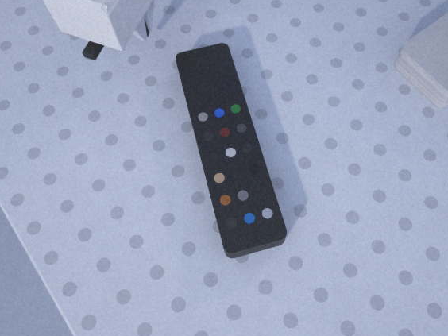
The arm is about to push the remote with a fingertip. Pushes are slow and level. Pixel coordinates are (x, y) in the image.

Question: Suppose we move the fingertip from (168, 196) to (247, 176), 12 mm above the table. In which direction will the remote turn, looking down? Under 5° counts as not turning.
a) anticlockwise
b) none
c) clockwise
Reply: a
